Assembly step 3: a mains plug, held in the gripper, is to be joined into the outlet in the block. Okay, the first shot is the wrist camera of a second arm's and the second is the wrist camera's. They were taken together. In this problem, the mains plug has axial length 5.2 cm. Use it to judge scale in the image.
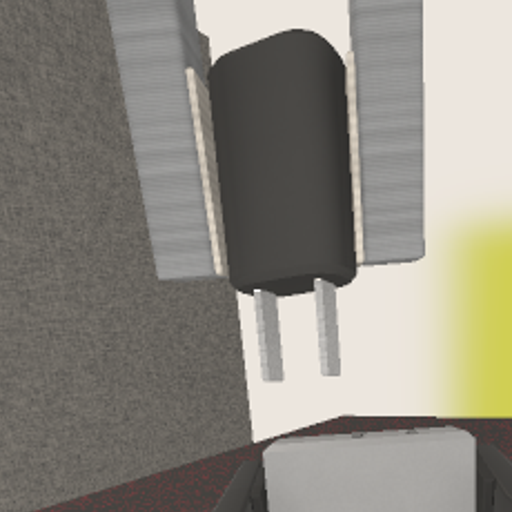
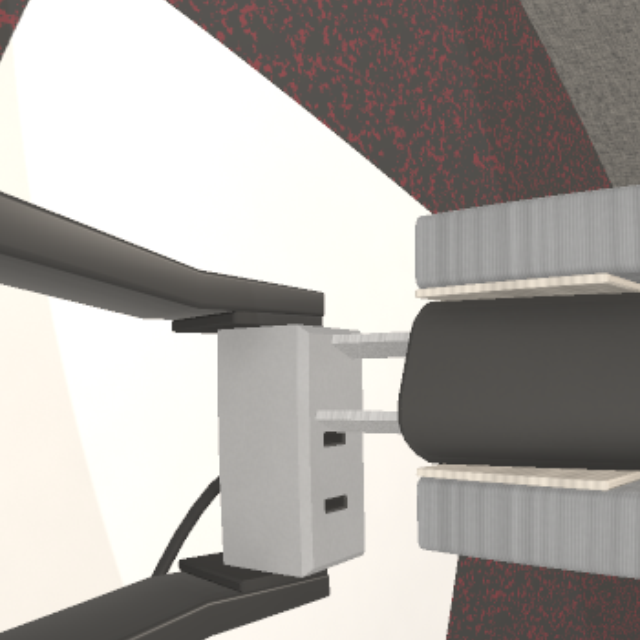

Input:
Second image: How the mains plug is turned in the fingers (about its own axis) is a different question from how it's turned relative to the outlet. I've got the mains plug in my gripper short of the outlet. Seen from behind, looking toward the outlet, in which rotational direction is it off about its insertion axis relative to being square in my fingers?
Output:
Clockwise

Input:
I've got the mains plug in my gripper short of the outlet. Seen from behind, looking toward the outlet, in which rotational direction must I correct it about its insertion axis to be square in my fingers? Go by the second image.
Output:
Counter-clockwise

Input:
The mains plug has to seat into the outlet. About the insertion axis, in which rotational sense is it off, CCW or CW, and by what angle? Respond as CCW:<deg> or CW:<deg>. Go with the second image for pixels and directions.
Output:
CW:21.4

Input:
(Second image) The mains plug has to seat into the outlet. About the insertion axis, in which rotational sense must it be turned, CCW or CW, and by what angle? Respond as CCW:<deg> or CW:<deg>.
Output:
CCW:21.4

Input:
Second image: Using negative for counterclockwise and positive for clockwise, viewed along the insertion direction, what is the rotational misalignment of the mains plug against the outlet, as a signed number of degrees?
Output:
+21.4°

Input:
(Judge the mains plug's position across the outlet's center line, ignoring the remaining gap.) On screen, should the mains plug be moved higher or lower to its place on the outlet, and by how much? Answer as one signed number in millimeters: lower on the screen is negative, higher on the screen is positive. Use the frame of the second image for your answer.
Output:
-15.3 mm

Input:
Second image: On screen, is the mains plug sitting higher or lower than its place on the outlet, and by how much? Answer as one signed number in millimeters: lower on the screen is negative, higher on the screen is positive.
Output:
+15.3 mm

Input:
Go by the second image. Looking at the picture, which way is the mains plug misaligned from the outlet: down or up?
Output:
Up

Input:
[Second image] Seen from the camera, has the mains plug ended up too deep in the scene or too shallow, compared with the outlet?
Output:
Too shallow

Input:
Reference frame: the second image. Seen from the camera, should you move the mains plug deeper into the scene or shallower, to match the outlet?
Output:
Deeper
